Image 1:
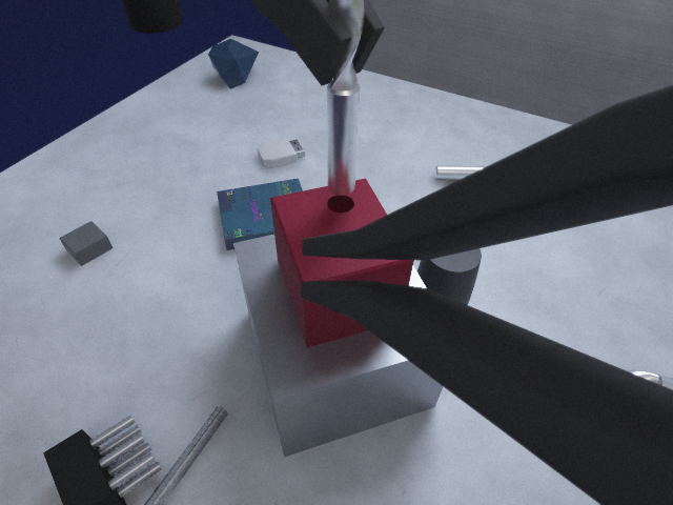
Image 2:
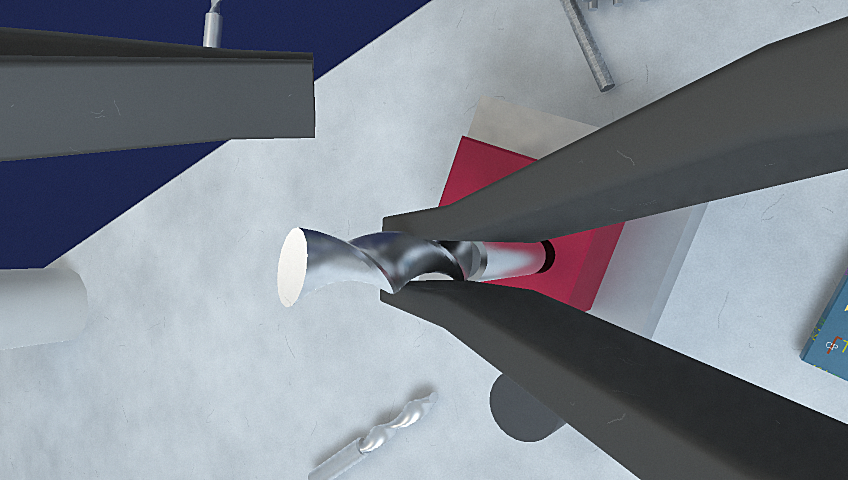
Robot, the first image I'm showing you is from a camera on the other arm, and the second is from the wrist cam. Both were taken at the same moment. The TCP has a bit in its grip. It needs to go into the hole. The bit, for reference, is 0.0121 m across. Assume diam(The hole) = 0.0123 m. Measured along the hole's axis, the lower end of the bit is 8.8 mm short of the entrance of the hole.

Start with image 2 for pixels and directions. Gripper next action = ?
It's lined up and straight, so guide it straight in.
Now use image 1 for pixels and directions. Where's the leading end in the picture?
[341, 188]
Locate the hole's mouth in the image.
[340, 203]
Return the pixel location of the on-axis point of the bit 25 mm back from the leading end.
[342, 139]
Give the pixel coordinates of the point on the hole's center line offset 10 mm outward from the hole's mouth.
[341, 186]
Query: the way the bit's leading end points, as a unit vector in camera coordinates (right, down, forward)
[-0.01, 0.68, 0.74]
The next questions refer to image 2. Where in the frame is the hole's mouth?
[536, 254]
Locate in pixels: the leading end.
[527, 255]
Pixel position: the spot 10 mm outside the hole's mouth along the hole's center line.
[526, 255]
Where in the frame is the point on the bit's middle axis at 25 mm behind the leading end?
[498, 256]
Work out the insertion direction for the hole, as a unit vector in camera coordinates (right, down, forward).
[0.48, 0.01, 0.88]
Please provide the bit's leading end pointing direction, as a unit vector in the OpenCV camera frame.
[0.48, 0.01, 0.88]
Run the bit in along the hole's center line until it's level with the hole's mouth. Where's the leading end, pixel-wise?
[536, 254]
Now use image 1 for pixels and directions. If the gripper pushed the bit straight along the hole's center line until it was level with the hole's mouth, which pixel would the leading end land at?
[340, 203]
